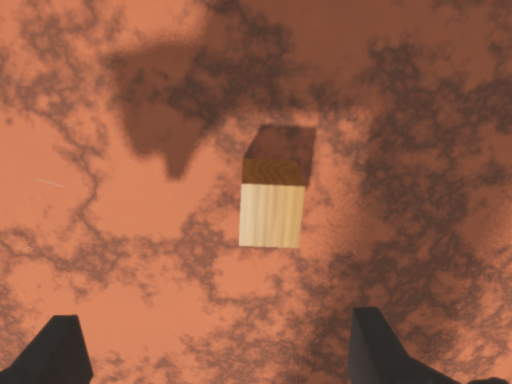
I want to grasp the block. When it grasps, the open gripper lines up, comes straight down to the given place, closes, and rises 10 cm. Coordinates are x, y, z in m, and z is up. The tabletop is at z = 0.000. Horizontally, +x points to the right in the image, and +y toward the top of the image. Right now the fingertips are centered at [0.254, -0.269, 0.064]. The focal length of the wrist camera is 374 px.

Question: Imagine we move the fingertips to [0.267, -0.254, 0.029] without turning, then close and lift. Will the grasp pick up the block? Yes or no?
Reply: No

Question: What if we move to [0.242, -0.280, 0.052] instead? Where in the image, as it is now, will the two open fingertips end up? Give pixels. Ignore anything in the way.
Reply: [68, 339] and [296, 333]

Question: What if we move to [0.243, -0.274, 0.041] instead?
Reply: [81, 300] and [294, 295]
